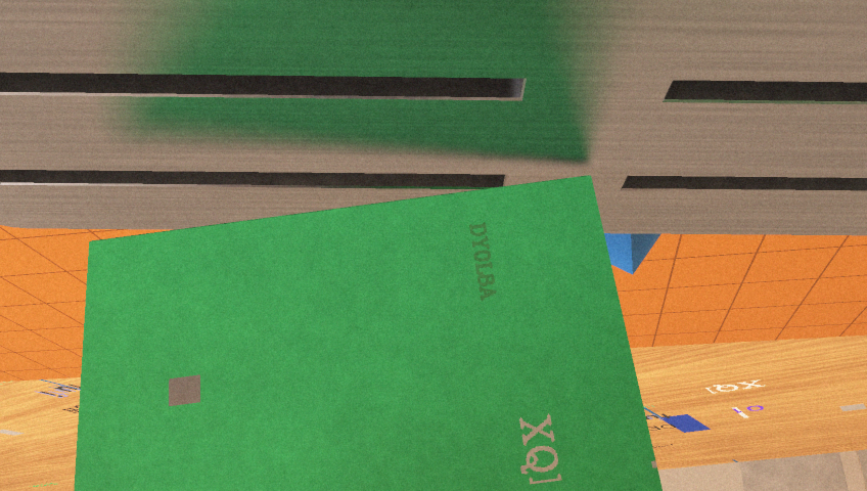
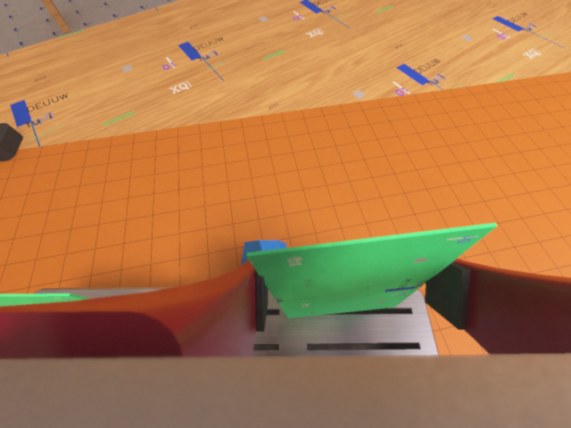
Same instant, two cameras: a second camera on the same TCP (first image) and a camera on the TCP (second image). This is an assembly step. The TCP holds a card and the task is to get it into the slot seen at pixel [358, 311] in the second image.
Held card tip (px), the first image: (340, 208)
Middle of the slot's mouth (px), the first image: (250, 179)
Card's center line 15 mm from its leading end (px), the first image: (351, 343)
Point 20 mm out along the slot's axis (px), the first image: (228, 354)
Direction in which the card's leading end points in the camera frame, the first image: [-0.12, -0.92, 0.38]
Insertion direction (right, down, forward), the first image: [0.00, -0.90, 0.44]
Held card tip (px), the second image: (340, 311)
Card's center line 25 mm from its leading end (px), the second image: (344, 301)
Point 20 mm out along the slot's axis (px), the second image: (370, 305)
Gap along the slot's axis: 3.9 mm
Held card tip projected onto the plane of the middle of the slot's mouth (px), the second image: (339, 312)
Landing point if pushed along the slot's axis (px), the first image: (342, 177)

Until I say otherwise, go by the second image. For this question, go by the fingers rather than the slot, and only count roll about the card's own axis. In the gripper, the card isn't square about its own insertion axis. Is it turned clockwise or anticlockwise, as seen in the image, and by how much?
anticlockwise, 4.0°

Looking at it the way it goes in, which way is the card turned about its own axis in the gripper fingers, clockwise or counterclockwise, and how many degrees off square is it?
4.0° counterclockwise

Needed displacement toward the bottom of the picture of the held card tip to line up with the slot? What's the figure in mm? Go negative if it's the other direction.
-0.8

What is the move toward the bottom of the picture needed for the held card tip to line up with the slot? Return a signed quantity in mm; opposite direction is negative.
-0.8

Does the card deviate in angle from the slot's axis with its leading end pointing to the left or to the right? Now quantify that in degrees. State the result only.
7.0° right

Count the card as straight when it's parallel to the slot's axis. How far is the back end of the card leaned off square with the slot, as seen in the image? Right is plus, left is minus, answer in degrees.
-7.0°

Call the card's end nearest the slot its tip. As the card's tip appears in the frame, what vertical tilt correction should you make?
Tip tilted up

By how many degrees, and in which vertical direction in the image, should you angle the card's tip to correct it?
3.1° up

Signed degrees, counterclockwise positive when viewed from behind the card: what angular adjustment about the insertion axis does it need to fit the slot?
-4.2

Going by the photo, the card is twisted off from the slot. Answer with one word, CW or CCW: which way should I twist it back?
CW
